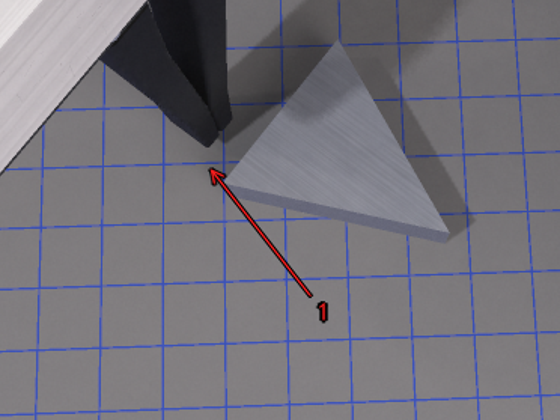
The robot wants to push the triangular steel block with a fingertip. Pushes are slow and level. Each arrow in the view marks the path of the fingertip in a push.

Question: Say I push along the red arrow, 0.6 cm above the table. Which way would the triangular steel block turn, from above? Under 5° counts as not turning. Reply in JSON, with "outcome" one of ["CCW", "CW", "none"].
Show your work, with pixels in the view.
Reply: The push goes from [310, 295] to [211, 170].
In the view, it goes mostly up.
The center of mass is at [336, 157].
The push's line passes left of the center of mass.
Pushing up, left of the center of mass, turns it clockwise.
Answer: {"outcome": "CW"}
